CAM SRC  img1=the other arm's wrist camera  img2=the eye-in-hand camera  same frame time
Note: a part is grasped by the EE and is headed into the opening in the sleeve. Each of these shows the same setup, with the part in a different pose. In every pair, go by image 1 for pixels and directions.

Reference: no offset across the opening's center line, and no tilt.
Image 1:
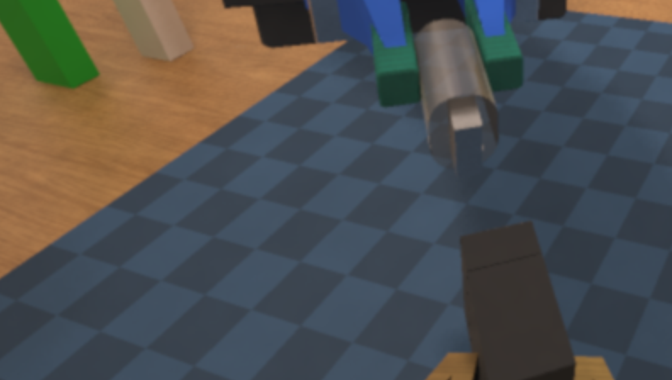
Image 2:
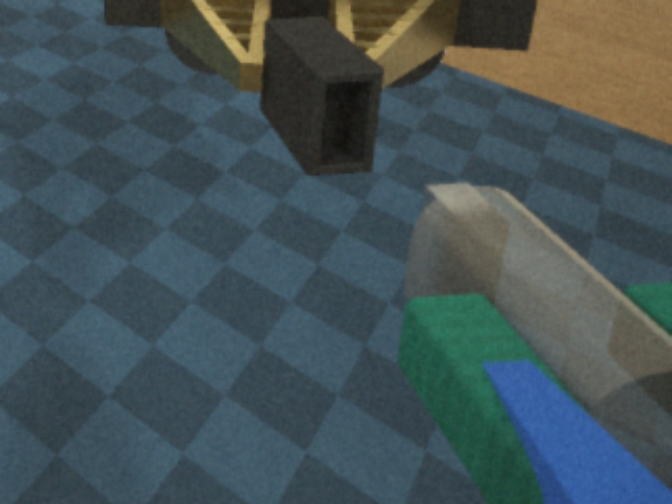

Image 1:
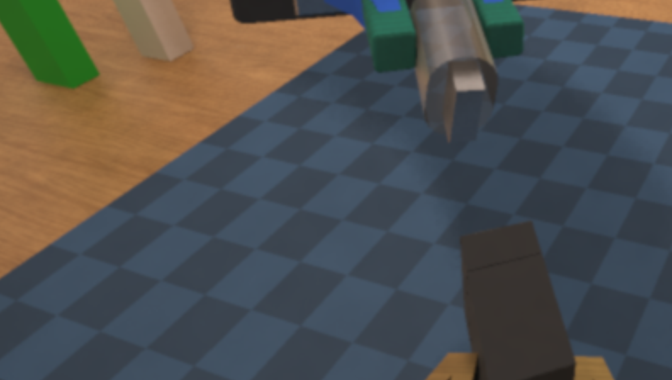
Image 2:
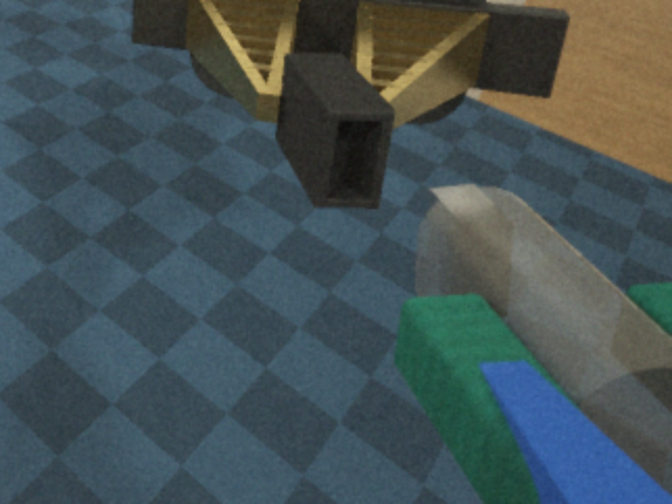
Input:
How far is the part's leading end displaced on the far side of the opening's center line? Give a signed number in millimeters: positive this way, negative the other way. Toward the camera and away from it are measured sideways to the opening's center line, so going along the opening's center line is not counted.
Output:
-7.1
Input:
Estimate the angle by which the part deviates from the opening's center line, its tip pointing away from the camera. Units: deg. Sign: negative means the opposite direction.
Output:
1
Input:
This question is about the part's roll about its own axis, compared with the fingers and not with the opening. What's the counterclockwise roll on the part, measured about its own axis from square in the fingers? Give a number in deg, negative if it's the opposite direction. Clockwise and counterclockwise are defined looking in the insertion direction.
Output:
6
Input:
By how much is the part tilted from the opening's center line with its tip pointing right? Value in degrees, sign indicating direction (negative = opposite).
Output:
0
